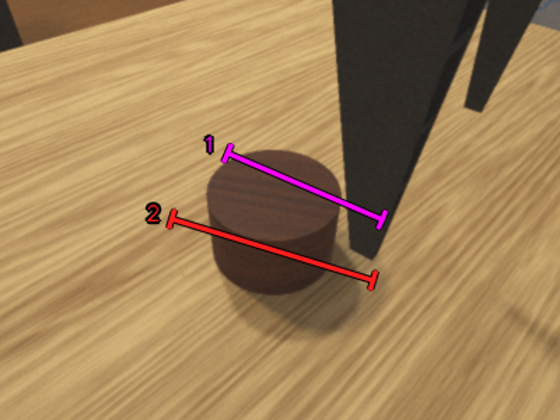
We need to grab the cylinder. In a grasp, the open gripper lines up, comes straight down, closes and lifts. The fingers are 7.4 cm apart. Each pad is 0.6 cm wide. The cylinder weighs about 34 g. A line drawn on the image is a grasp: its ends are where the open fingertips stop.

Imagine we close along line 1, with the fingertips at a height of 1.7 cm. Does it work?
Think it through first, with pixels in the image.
Open fingertips: (227, 153) and (382, 219)
Way in: clear.
The fingers overlap it by 1.3 cm from their tips.
They meet a corner or a slope.
That's too steep for friction to hold.
Answer: No.
